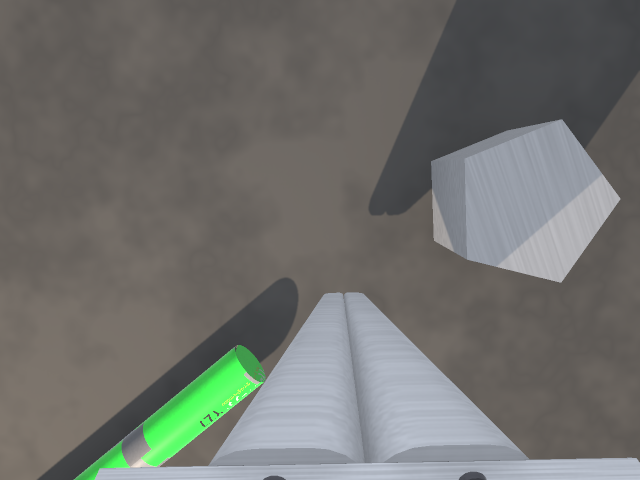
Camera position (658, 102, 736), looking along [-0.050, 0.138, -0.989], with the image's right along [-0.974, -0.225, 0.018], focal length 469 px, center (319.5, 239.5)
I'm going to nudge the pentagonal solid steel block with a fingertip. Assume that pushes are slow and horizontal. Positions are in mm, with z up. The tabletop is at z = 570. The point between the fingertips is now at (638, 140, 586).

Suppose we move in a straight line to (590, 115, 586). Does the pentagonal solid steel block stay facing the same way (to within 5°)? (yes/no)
no
